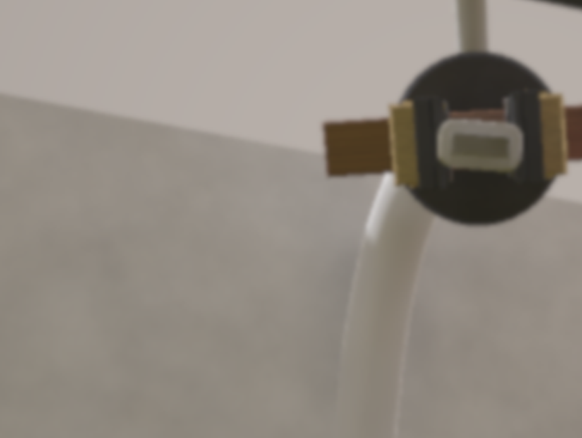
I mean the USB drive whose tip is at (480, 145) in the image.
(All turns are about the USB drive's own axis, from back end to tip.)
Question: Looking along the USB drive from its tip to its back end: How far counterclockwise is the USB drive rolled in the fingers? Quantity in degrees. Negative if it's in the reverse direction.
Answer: -9
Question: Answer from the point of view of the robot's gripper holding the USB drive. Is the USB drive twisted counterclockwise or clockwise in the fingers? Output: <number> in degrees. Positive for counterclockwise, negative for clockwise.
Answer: +9
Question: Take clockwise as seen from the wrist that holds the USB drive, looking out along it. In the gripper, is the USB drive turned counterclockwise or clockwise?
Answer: counterclockwise
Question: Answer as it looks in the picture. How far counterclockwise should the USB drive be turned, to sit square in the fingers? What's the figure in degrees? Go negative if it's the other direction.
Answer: +9
